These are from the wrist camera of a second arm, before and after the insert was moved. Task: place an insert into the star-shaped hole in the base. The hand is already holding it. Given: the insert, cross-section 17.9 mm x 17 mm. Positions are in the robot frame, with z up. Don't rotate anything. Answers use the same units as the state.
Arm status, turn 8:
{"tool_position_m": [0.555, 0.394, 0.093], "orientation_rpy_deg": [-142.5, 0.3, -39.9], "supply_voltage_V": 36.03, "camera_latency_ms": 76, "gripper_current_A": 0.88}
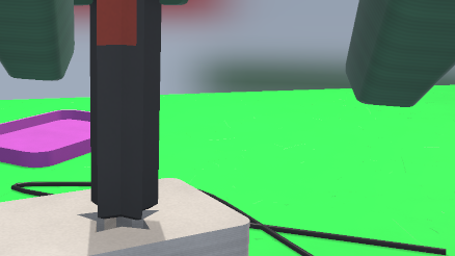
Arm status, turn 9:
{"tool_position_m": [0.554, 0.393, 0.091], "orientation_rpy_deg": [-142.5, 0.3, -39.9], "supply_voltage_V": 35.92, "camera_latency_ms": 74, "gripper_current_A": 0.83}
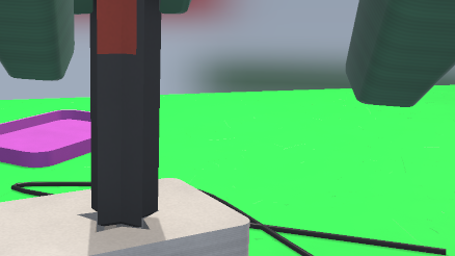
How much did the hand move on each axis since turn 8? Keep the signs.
[-0.001, -0.001, -0.002]
